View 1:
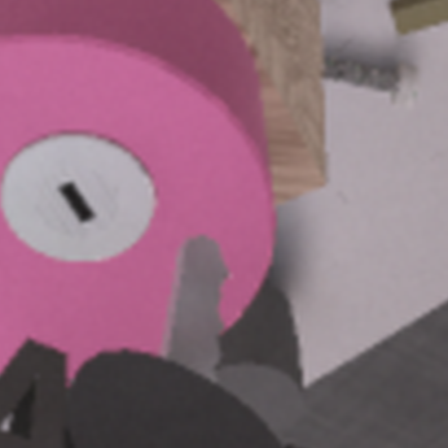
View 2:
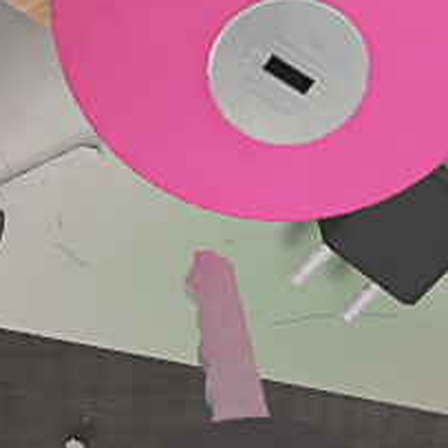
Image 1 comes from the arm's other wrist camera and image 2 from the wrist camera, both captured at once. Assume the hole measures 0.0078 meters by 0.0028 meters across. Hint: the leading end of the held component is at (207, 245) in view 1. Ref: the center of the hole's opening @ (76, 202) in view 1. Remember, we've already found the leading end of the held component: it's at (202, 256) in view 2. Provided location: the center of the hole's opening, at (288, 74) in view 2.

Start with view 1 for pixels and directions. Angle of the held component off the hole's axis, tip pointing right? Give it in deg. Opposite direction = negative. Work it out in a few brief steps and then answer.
Tip at (207, 245)
30 mm back along its center line: (191, 374)
If it were straight, that would be at (212, 403)
The difference has a component of 23.9 px left
At about 8.98 px/mm, that's 23.9 / 8.98 = 2.7 mm
Its tail end leans asin(2.7 / 30) = 5° that way, so its tip points right
Answer: 5
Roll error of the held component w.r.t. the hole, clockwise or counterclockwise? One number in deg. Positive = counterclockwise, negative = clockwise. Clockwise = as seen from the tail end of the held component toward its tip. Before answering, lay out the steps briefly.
Across its tip, its midline runs from (200, 241) to (214, 249)
Matched to the hole, that would run from (204, 238) to (211, 251)
So it's rolled about 33° counterclockwise
Answer: 33
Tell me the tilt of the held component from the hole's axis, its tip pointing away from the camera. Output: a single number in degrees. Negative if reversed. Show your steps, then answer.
If it were straight, the held component would be seen about 37° from end-on
It's seen about 29° from end-on
Its tail end leans 37 - 29 = 8° toward the camera, so its tip points away from the camera
Answer: 8
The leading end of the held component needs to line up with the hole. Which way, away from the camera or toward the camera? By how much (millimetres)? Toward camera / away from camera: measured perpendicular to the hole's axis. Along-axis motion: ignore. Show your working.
View 1: tip at (207, 245), hole at (76, 202)
View 2: tip at (202, 256), hole at (288, 74)
Let g be the gap along the axis, d the offset away from view 1's camera, and s the offset to the right in view 1
s ≈ 19.0 mm
In view 1 it looks 3.4 mm out along the axis: 0.58 g + 0.81 d - 0.08 s = 3.4
In view 2 it looks 22.9 mm out along the axis: 0.4 g - 0.88 d + 0.27 s = 22.9
Solving: g = 22.4 mm, d = -10.0 mm
Answer: away, 10.0 mm
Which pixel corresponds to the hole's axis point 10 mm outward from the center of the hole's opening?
(71, 240)
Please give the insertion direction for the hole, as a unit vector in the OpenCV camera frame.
[0.02, -0.51, 0.86]
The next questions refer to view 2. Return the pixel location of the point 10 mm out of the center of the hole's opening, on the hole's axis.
(292, 103)
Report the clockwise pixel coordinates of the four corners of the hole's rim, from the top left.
(272, 53), (315, 80), (304, 95), (261, 68)
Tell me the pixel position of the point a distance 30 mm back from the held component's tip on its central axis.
(235, 417)
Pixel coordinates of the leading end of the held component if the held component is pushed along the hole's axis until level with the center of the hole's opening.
(204, 177)
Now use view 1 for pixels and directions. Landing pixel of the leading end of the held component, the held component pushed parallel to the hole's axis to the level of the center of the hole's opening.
(205, 155)
